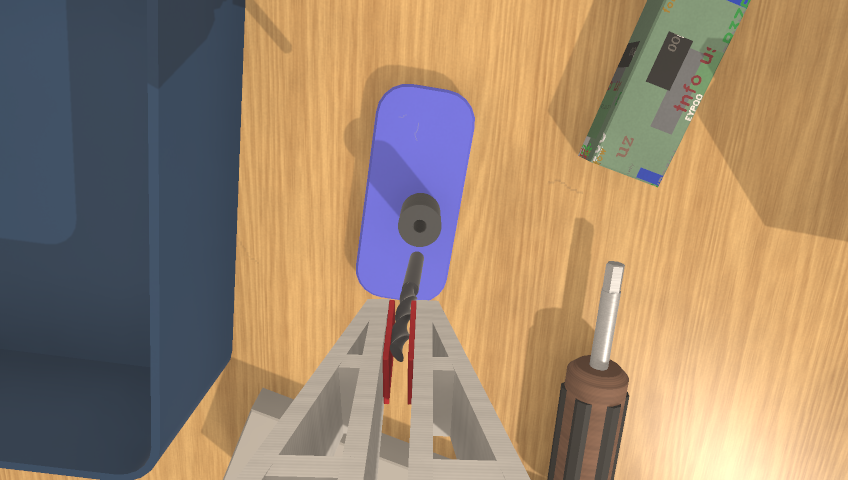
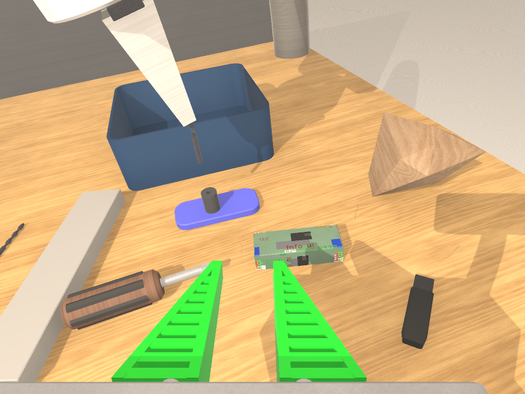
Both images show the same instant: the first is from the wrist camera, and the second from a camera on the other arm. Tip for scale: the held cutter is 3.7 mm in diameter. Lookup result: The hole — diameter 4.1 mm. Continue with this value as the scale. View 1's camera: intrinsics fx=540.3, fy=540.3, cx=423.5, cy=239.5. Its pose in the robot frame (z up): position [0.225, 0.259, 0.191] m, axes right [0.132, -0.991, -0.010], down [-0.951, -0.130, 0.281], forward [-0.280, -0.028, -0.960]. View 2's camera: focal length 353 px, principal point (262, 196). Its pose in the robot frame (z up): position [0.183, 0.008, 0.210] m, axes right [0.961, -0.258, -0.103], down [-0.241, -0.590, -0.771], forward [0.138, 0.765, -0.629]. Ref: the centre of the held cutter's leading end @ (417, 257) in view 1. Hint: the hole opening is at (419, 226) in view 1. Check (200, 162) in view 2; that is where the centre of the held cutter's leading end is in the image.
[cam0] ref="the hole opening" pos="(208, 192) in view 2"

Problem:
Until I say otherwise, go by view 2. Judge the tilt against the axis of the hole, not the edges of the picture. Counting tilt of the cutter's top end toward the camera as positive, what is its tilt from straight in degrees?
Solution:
-2°
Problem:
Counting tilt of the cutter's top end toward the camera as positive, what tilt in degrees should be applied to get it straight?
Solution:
2°
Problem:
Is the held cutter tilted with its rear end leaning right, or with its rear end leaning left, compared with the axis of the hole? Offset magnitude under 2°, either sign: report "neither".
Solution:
neither
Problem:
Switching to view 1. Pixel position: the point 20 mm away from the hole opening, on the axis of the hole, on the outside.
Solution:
(418, 244)
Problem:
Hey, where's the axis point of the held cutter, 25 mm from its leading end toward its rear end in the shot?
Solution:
(409, 291)
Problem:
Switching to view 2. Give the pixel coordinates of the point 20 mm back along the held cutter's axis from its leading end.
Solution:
(195, 140)
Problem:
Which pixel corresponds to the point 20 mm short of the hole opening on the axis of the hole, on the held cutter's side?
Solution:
(203, 173)
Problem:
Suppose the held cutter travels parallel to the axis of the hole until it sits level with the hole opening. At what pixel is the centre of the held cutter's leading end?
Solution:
(207, 192)
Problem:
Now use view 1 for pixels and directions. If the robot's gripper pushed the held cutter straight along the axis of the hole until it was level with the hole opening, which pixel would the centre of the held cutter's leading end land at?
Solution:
(419, 227)
